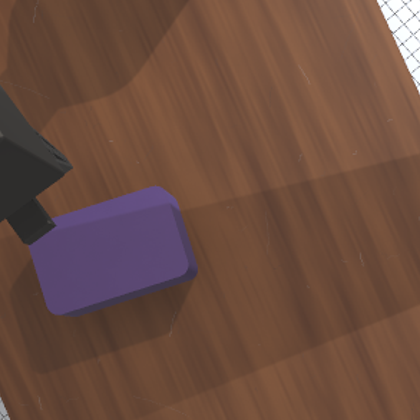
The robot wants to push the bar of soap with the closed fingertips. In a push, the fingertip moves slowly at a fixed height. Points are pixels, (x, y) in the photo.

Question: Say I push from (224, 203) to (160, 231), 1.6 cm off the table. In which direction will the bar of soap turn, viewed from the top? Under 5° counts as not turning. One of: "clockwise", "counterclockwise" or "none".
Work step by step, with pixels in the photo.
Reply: In the photo, it goes mostly left.
The center of mass is at (114, 252).
The push's line passes through the center of mass.
Pushing left, through the center of mass, slides it with almost no turn.
Answer: none
